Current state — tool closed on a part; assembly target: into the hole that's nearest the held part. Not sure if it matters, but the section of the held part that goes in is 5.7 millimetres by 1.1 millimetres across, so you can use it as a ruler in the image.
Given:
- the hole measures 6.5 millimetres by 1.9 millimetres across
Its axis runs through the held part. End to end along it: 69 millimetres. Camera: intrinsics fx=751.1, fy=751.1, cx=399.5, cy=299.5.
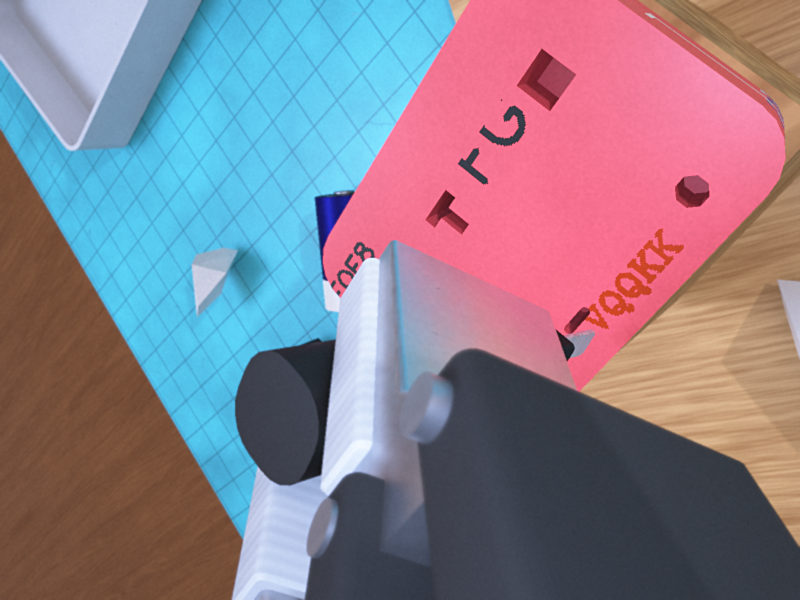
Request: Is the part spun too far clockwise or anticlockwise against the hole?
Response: anticlockwise
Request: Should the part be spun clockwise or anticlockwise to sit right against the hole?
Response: clockwise
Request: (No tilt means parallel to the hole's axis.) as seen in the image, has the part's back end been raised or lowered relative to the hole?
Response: it's been raised.
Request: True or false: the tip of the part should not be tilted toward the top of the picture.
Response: False
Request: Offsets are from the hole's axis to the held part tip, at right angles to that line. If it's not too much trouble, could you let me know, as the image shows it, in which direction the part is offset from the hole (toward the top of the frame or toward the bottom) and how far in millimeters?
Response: Toward the bottom of the frame, 2 mm
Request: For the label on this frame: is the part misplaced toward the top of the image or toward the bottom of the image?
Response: Bottom
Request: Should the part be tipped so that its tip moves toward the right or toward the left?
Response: Its tip should move toward the left.
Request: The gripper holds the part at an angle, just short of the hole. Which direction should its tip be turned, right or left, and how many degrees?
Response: Left, 18 degrees
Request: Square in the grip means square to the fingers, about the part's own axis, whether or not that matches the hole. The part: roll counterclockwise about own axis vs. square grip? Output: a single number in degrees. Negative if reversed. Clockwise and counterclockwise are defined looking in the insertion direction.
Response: 9
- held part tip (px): [587, 342]
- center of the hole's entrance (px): [576, 320]
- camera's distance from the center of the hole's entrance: 14.2 cm
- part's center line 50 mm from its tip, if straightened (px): [495, 488]
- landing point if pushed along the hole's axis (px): [594, 331]
